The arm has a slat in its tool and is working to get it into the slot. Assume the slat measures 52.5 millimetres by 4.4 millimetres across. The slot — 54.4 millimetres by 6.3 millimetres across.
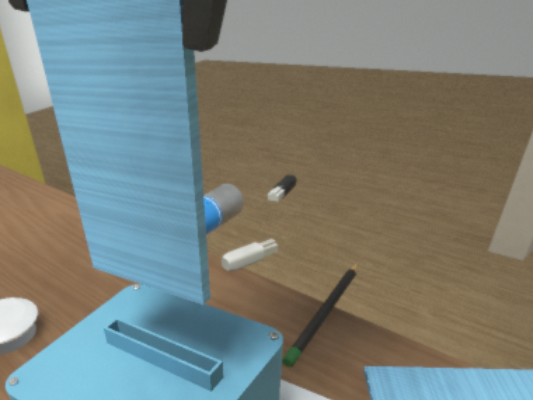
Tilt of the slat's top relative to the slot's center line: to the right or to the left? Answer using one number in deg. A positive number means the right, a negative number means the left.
0
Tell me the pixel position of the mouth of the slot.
[158, 343]
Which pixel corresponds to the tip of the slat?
[147, 282]
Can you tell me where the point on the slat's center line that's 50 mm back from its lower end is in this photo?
[124, 143]
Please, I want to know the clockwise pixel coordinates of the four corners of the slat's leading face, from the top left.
[93, 268], [101, 263], [210, 298], [203, 305]
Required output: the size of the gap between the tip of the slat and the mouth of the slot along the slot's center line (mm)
31.4 mm
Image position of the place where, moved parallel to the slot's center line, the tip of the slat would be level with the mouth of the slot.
[158, 346]
